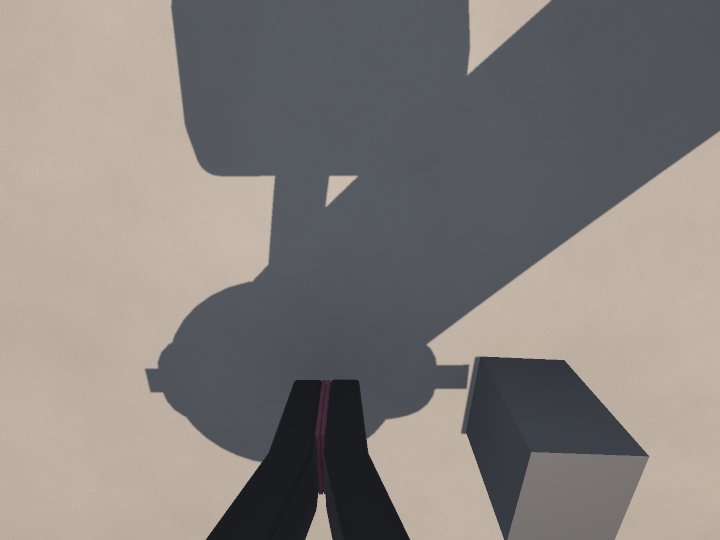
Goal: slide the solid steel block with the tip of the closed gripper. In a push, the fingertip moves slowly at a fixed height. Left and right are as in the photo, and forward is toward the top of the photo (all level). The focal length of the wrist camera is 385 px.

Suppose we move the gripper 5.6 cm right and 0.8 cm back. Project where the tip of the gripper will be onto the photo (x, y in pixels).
[503, 427]

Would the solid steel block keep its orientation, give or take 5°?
Yes.

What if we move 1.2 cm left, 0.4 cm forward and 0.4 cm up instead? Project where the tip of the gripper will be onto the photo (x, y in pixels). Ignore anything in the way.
[285, 406]

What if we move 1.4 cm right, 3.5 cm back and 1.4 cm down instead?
[370, 457]
